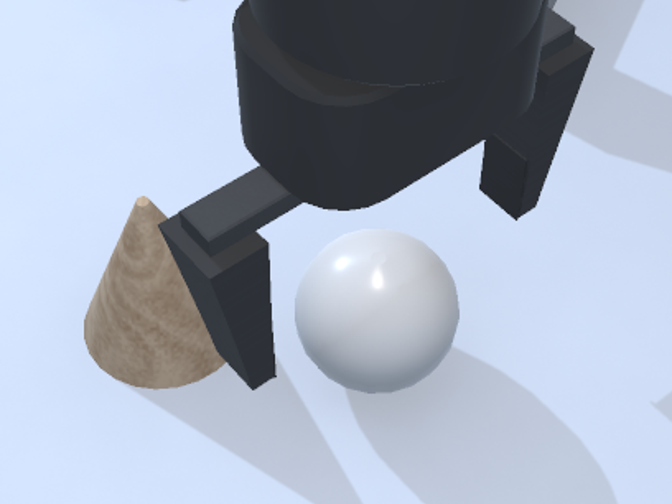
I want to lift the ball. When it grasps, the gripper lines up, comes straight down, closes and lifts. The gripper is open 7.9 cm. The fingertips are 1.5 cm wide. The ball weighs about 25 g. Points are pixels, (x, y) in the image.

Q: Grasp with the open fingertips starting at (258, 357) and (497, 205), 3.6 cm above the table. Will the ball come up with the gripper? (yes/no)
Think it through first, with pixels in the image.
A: Way in: clear.
The fingers overlap it by 0.7 cm from their tips.
They meet a corner or a slope.
That's too steep for friction to hold.
Answer: no
